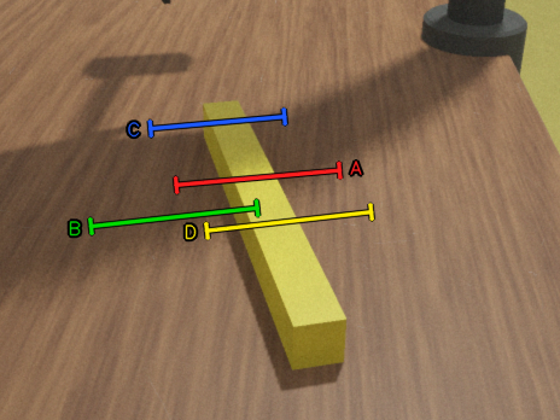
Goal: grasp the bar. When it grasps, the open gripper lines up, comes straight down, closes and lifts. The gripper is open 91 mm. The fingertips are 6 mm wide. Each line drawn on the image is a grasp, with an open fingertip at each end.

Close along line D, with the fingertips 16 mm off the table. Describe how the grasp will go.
It's held firmly, and lifts cleanly.
